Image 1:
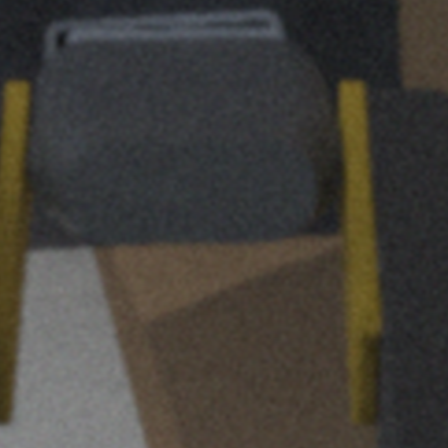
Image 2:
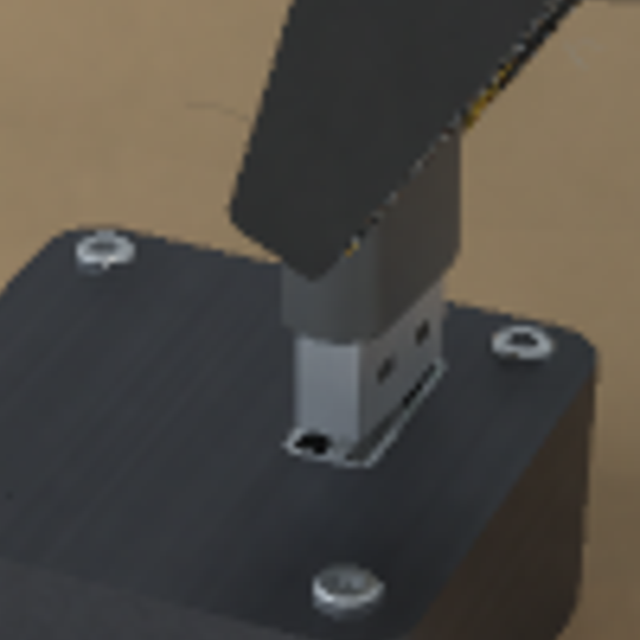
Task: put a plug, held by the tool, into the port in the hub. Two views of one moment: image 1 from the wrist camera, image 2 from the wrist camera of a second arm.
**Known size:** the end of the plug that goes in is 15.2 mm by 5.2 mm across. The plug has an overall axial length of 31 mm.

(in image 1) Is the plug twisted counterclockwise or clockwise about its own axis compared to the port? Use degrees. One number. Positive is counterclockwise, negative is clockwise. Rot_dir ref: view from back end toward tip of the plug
-3
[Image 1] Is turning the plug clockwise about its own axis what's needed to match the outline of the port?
no
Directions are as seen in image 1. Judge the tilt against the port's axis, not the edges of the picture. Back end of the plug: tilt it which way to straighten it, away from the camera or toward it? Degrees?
Away from the camera, 3°
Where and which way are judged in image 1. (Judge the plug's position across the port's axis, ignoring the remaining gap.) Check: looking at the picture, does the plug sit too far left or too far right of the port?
Too far right
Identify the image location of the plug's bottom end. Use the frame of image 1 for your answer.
(175, 63)
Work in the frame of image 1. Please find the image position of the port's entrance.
(164, 63)
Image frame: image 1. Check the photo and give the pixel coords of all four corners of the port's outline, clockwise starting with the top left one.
(54, 30), (271, 19), (275, 95), (58, 106)
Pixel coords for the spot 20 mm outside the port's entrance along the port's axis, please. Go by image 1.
(158, 153)
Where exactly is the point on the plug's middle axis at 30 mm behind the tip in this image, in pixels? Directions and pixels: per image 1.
(189, 185)
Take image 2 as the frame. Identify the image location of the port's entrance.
(366, 405)
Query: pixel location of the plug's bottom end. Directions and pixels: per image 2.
(370, 393)
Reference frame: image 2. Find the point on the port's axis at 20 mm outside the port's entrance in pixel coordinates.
(377, 166)
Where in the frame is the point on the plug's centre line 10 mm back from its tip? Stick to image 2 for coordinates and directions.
(371, 272)
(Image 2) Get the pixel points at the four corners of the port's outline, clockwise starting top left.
(369, 348), (439, 364), (363, 465), (291, 447)
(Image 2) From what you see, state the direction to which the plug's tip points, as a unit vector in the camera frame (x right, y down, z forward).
[0.05, 0.88, 0.47]
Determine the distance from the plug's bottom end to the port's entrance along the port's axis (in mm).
1 mm
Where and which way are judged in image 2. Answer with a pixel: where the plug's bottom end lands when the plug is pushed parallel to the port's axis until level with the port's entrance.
(369, 400)
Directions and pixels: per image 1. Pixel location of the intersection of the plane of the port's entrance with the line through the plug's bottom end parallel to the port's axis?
(176, 61)
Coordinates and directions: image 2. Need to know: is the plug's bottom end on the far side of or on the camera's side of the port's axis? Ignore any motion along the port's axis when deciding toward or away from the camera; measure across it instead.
far side
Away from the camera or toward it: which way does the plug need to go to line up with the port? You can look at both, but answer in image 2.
toward
